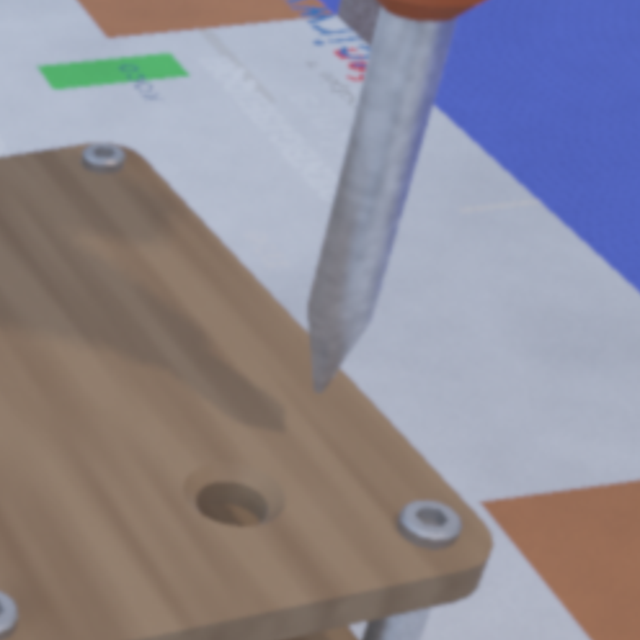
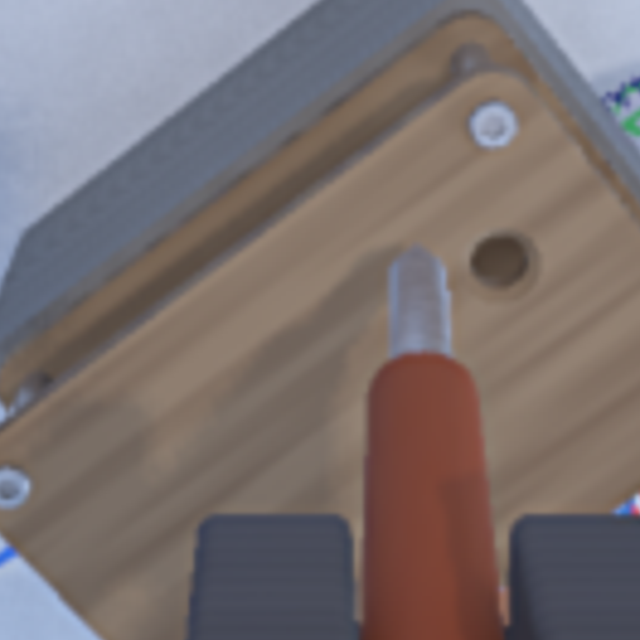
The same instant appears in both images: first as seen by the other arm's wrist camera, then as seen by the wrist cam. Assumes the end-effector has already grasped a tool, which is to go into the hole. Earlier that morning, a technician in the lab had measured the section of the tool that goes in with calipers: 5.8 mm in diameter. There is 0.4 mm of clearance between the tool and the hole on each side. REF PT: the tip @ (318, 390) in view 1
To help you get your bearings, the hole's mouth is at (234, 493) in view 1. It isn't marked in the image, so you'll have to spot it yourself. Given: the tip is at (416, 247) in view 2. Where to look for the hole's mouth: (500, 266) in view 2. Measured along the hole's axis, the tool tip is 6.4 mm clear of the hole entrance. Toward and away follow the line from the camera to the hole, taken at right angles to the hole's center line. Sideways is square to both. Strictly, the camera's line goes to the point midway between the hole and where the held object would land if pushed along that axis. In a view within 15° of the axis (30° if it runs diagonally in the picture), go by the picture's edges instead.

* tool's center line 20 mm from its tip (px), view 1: (370, 197)
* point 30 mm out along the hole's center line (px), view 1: (297, 210)
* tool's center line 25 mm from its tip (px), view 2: (420, 339)
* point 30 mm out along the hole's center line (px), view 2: (533, 380)
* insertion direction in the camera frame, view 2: [0.00, -0.32, 0.95]
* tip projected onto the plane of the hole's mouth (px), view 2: (413, 226)
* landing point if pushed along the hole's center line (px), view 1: (305, 444)
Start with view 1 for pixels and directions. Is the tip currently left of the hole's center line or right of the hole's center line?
right
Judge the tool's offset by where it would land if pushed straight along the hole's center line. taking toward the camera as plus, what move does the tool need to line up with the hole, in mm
+9.7 mm
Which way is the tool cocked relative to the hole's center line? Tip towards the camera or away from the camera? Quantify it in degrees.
3° towards
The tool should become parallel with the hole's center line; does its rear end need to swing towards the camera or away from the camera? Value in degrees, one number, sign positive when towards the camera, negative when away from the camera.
+3
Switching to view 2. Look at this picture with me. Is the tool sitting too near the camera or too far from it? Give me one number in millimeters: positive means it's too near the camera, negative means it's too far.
+7.0 mm
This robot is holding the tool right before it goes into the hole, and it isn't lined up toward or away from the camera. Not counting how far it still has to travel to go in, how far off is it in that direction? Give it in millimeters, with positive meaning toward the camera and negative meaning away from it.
+7.0 mm
